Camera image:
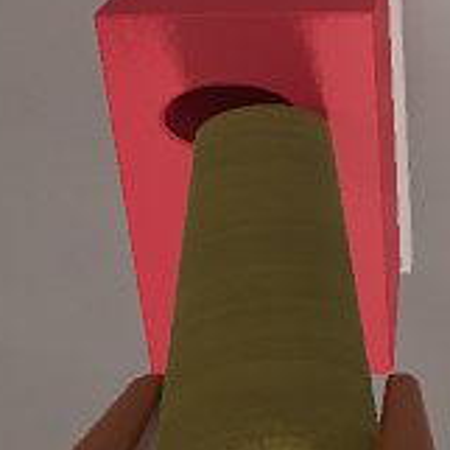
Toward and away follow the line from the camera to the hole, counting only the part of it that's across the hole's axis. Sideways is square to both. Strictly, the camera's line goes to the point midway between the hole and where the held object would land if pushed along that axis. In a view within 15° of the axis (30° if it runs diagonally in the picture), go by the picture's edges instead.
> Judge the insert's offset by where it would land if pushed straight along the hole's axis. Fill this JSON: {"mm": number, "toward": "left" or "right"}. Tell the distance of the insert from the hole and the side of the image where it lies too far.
{"mm": 4.7, "toward": "right"}
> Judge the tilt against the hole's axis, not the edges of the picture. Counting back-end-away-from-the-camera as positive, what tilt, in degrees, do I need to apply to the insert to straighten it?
3.8 degrees
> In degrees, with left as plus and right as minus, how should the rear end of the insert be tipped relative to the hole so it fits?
+7.5°
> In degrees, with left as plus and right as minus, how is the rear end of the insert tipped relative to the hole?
-7.5°
